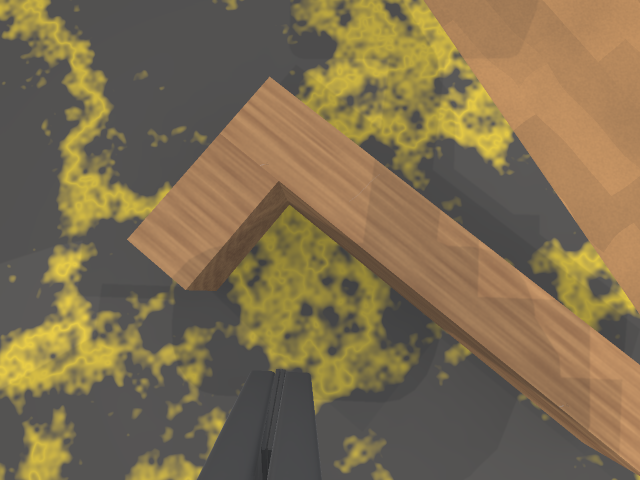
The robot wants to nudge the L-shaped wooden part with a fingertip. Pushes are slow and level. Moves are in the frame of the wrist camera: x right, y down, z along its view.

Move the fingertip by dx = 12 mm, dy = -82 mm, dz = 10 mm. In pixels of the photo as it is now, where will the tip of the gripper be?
[333, 46]

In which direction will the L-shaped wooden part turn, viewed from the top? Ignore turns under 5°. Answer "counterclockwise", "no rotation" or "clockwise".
clockwise

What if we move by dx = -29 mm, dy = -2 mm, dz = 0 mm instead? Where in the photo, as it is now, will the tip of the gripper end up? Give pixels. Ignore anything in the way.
[153, 382]

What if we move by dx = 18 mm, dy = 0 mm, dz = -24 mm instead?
[375, 443]
